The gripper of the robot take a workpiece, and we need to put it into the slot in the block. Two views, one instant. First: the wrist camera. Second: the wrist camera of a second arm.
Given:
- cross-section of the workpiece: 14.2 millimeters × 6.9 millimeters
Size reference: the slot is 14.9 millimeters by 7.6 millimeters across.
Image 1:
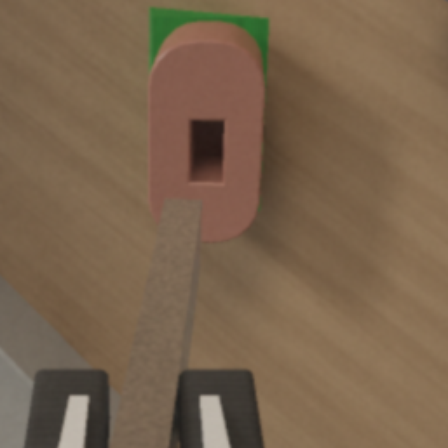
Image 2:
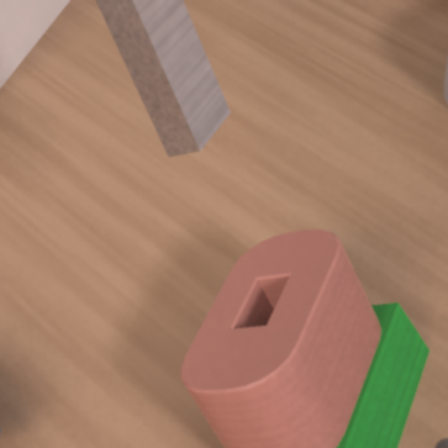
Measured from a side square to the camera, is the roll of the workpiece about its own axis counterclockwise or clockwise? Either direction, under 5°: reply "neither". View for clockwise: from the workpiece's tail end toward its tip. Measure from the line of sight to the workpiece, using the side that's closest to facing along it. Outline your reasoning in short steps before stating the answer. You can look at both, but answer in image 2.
Across its tip, its midline runs from (184, 138) to (216, 131)
Square to the camera, that would run from (183, 142) to (217, 126)
So it's rolled about 34° clockwise
Answer: clockwise
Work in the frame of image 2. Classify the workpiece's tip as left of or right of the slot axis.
right
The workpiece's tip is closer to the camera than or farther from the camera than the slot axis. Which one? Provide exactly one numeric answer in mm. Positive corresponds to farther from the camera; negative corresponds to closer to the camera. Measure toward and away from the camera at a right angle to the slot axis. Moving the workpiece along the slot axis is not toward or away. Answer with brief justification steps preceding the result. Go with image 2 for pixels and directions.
Image 2: tip at (200, 134), slot at (261, 300)
Image 1: tip at (183, 232), slot at (206, 152)
Let g be the gap along the axis, d the offset away from image 2's camera, and s the offset to the right in image 2
s ≈ 4.9 mm
In image 2 it looks 32.1 mm out along the axis: 0.84 g + 0.54 d - 0.01 s = 32.1
In image 1 it looks -2.8 mm across the axis (right is positive): 0.66 d - 0.75 s = -2.8
Solving: g = 37.4 mm, d = 1.3 mm
Answer: 1.3
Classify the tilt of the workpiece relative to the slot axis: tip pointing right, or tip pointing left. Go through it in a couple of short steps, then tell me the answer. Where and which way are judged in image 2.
Tip at (200, 134)
20 mm back along its center line: (156, 35)
If it were straight, that would be at (150, 41)
The difference has a component of 7.9 px right
At about 5.75 px/mm, that's 7.9 / 5.75 = 1.4 mm
Its tail end leans asin(1.4 / 20) = 4° that way, so its tip points left
Answer: left
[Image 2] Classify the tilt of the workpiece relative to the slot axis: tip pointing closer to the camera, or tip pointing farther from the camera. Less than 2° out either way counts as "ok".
closer
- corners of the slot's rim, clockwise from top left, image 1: (190, 120), (224, 121), (222, 183), (189, 182)
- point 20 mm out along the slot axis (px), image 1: (203, 182)
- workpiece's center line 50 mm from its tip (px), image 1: (154, 401)
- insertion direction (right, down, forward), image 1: [0.10, -0.38, 0.92]
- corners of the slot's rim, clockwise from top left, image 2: (257, 278), (288, 274), (265, 324), (232, 327)
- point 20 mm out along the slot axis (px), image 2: (218, 223)
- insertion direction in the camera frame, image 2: [0.45, 0.72, 0.53]
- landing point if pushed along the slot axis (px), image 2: (280, 286)
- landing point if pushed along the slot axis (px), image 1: (192, 168)
